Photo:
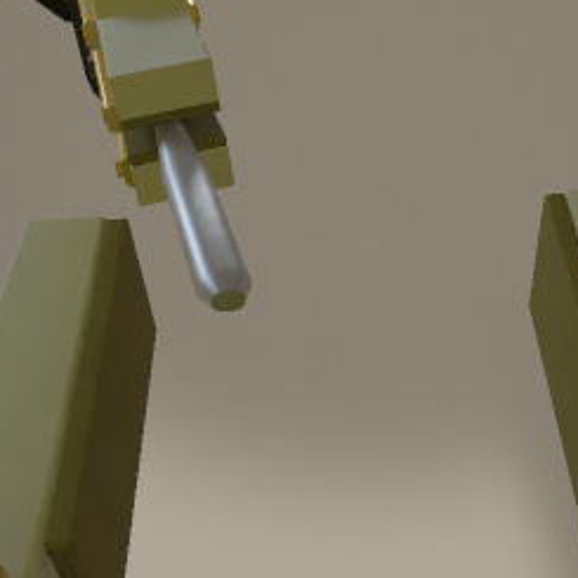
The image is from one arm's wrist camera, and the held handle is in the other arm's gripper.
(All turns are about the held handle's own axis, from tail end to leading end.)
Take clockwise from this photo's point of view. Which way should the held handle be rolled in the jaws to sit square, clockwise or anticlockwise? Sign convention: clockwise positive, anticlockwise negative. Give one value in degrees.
-14
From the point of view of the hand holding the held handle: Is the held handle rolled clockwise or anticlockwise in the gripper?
Anticlockwise
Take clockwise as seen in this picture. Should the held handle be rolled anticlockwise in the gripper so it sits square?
Yes
